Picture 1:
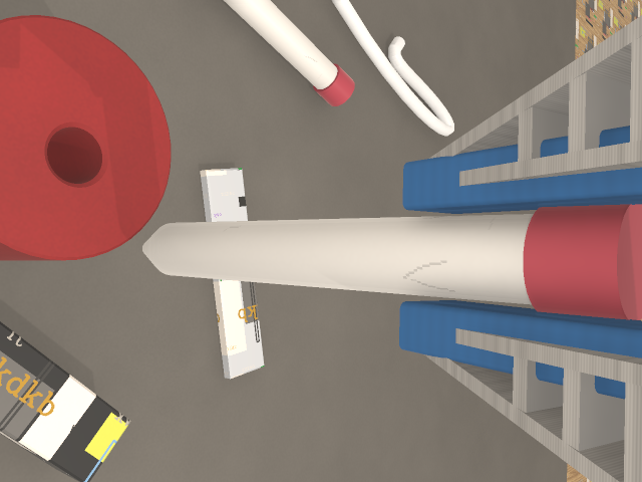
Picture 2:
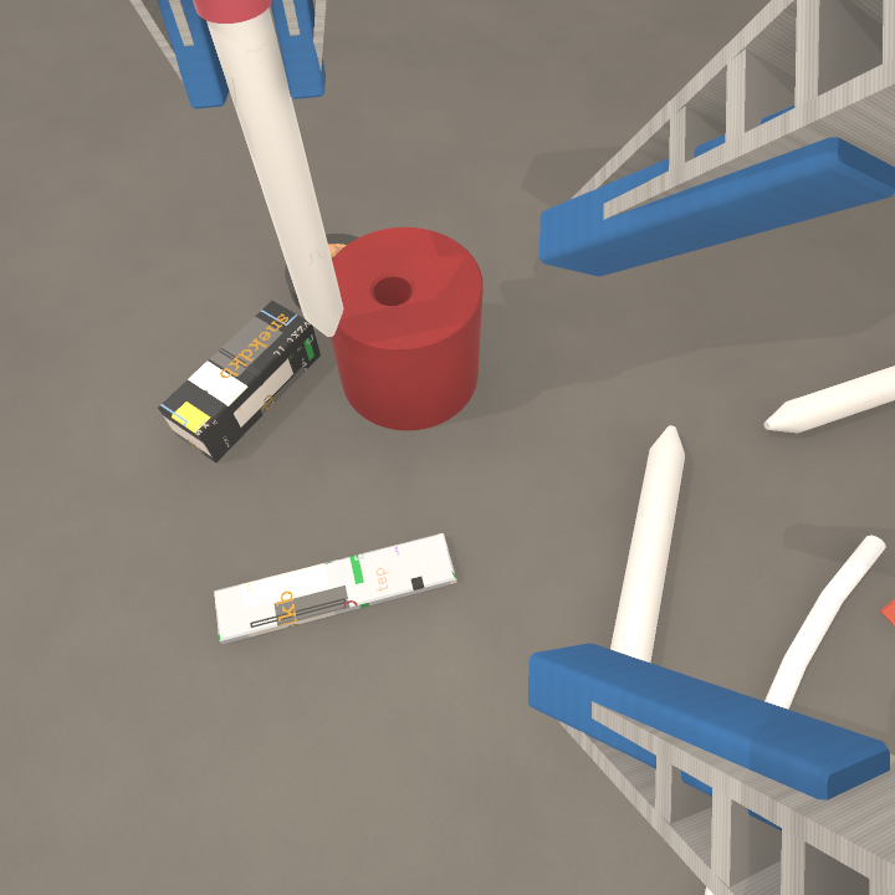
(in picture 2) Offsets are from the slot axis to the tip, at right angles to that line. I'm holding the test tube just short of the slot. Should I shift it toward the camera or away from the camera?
I should shift it away from the camera.
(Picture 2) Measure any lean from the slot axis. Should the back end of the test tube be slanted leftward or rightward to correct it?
It should be slanted rightward.
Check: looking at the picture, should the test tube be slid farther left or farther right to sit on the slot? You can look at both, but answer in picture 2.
Farther right
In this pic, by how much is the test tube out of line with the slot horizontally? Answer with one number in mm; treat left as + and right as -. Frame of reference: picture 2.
+20 mm
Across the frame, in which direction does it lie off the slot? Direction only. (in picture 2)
left
